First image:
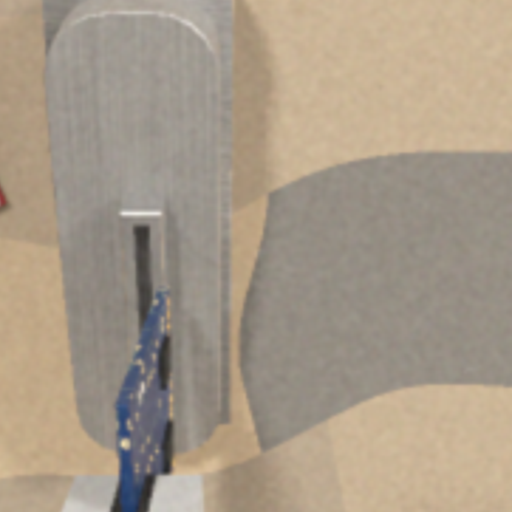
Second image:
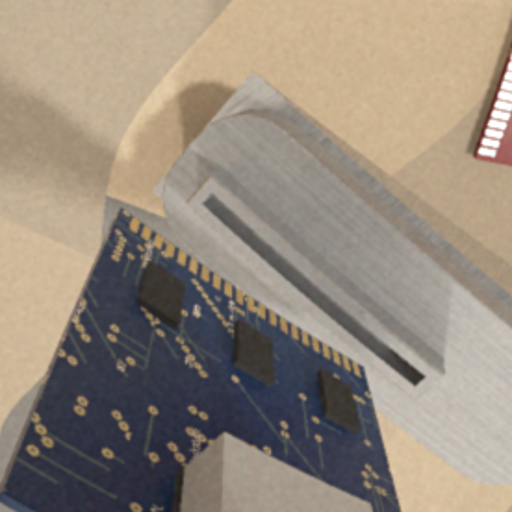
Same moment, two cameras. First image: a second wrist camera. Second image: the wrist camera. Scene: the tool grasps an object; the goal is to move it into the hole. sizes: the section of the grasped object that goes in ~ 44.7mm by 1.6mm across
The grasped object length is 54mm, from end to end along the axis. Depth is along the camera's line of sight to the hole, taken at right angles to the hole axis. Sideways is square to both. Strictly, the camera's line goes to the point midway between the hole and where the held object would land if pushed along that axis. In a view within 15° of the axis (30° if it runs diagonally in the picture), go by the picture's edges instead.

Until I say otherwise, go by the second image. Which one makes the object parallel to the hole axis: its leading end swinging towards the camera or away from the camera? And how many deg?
3° away
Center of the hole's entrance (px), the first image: x=147, y=342
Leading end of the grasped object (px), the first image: x=167, y=416
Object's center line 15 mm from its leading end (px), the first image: x=159, y=451
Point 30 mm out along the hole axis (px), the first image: x=131, y=457
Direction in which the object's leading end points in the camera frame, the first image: [0.00, -0.41, 0.91]
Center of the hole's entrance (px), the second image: x=314, y=294
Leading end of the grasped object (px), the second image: x=245, y=298
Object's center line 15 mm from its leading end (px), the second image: x=245, y=357
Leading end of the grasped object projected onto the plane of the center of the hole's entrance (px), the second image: x=260, y=277
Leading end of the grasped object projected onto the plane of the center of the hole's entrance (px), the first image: x=171, y=380
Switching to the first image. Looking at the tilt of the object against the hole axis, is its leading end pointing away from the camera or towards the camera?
Away
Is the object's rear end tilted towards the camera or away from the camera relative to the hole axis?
Towards
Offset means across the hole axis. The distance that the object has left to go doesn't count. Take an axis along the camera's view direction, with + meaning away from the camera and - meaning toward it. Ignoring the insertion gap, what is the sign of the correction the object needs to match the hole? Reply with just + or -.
-
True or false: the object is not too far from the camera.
False
